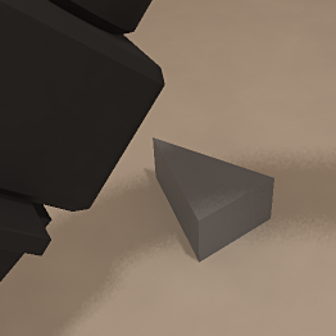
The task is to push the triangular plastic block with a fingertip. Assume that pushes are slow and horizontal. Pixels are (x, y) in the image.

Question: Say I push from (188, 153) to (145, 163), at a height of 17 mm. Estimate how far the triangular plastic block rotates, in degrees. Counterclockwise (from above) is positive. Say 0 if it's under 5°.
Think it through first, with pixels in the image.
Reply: In the image, it goes mostly left.
The center of mass is at (207, 197).
The push's line passes above the center of mass.
Pushing left, above the center of mass, turns it counterclockwise.
Answer: 14
